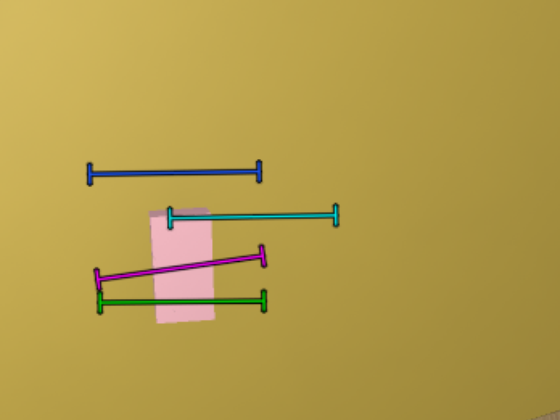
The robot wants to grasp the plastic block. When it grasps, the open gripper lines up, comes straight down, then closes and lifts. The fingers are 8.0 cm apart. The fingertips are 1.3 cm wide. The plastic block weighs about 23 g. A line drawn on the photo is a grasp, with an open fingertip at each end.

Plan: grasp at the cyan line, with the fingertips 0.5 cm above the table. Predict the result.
A finger hits the plastic block on the way in.
